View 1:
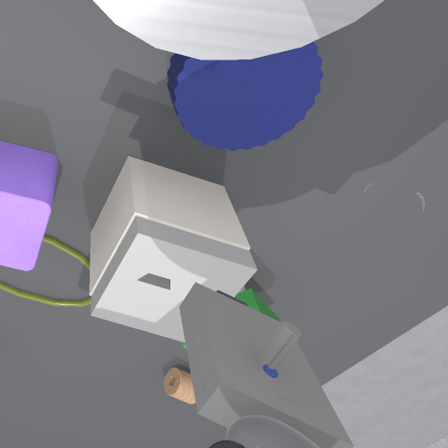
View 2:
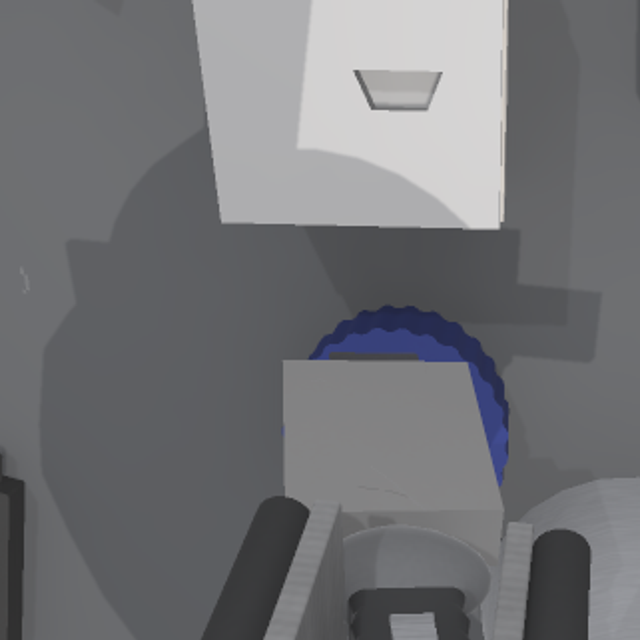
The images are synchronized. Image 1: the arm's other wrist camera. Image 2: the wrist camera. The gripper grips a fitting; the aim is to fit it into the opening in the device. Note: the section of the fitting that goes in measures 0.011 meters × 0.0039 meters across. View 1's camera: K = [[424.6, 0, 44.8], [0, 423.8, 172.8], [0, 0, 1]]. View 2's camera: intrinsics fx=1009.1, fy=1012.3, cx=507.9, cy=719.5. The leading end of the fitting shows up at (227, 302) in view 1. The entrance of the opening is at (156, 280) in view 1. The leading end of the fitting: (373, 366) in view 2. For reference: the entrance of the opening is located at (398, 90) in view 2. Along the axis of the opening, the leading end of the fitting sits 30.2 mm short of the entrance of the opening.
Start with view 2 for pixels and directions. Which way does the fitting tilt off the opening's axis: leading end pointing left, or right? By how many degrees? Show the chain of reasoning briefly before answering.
Leading end at (373, 366)
30 mm back along its center line: (392, 510)
If it were straight, that would be at (339, 452)
The difference has a component of 45.7 px right
At about 9.5 px/mm, that's 45.7 / 9.5 = 4.8 mm
Its rear end leans asin(4.8 / 30) = 9° that way, so its leading end points left
=> 9° left
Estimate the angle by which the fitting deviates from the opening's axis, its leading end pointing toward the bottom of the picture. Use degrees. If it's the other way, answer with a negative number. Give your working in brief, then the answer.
Leading end at (373, 366)
30 mm back along its center line: (392, 510)
If it were straight, that would be at (339, 452)
The difference has a component of 62.6 px toward the bottom of the picture
At about 9.12 px/mm, that's 62.6 / 9.12 = 6.9 mm
Its rear end leans asin(6.9 / 30) = 13° that way, so its leading end points toward the top of the picture
=> -13
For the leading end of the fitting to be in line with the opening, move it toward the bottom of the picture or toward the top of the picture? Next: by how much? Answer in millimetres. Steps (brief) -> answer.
Leading end at (373, 366), opening at (398, 90)
Gap along the axis ≈ 30.2 mm
Pushed straight in, it lands at (396, 308)
Its miss has a component of 216.8 px toward the bottom of the picture
Scale that way ≈ 7.77 px/mm
Offset = 216.8 / 7.77 = 27.9 mm
=> 27.9 mm up
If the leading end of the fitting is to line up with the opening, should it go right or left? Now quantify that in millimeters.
2.1 mm right
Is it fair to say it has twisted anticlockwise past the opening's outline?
No
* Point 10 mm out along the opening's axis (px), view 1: (160, 304)
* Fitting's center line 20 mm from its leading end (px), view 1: (249, 362)
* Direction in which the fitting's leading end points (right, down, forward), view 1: [0.19, -0.29, 0.94]
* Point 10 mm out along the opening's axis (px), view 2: (391, 96)
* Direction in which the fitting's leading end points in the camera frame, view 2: [-0.15, -0.74, 0.65]
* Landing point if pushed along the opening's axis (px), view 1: (201, 221)
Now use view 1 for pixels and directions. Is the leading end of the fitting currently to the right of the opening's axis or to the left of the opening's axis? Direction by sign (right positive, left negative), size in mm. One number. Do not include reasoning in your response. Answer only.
17.3
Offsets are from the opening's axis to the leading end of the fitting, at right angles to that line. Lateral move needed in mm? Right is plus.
-17.3 mm
